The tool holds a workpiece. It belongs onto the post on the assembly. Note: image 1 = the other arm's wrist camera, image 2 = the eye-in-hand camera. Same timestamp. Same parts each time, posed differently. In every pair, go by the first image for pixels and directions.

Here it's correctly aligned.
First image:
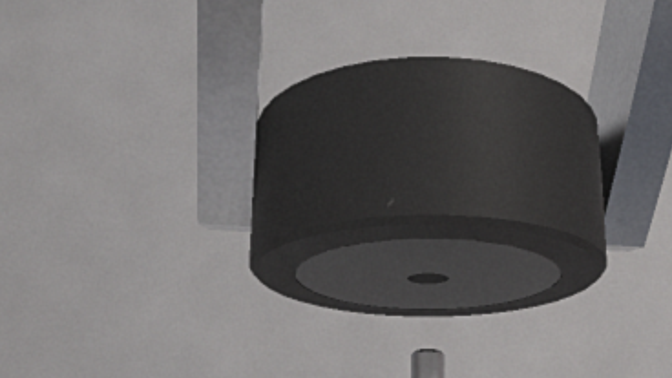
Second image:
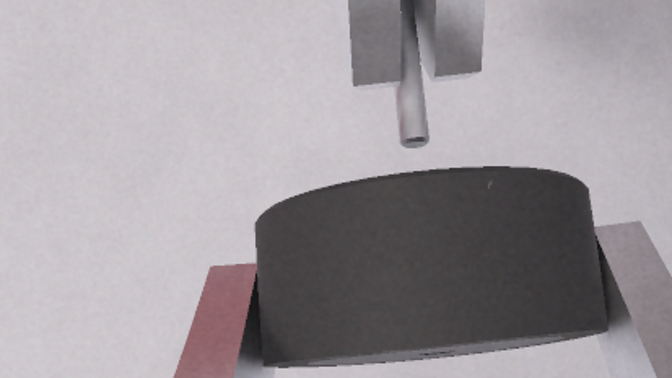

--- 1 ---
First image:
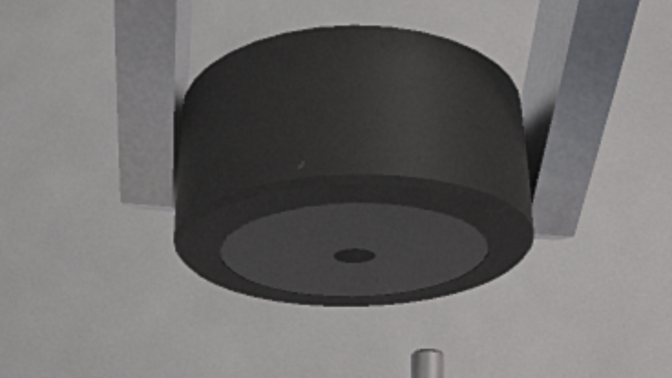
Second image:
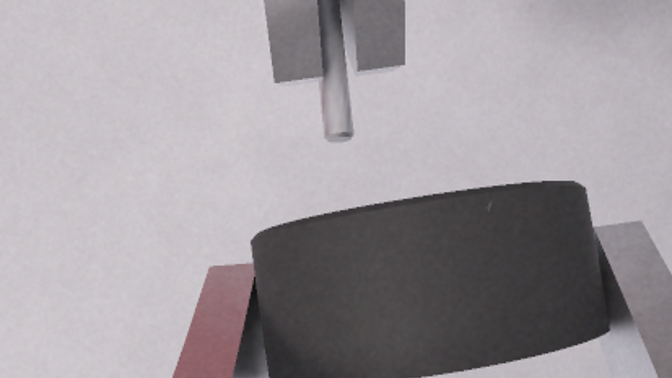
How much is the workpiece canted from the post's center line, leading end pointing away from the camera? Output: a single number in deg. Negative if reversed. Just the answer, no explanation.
-3.6

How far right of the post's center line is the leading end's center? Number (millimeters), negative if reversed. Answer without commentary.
-9.6

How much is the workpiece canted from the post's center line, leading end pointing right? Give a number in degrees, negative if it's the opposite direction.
2.3

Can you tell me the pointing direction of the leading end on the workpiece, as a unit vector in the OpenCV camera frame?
[0.01, 0.93, -0.37]

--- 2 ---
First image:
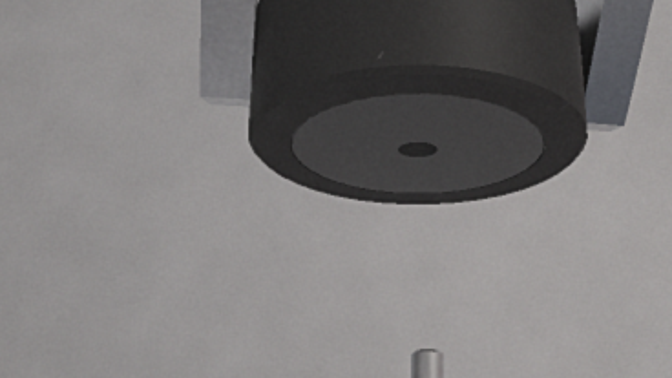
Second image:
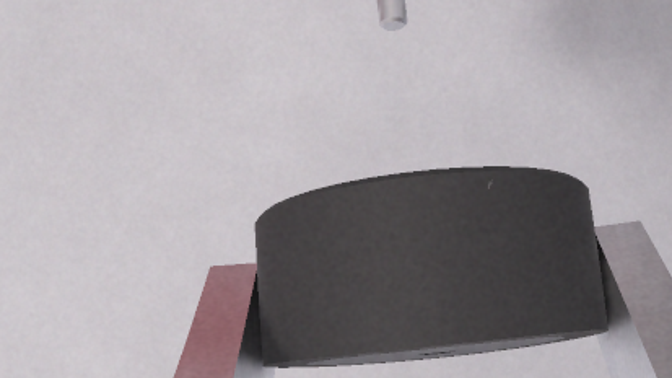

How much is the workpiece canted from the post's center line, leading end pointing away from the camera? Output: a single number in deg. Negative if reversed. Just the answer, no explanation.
0.0

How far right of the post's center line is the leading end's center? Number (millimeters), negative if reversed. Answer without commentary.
-1.3

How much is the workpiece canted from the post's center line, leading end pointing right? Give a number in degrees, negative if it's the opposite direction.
0.0

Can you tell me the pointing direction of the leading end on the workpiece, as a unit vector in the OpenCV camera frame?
[-0.03, 0.95, -0.31]
